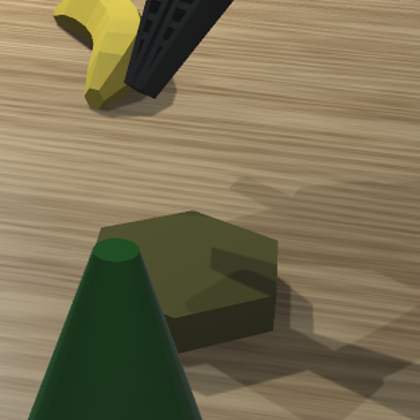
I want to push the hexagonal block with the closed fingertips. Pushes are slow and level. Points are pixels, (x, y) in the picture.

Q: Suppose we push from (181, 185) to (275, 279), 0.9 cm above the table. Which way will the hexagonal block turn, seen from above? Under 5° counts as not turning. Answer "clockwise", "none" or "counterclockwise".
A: clockwise
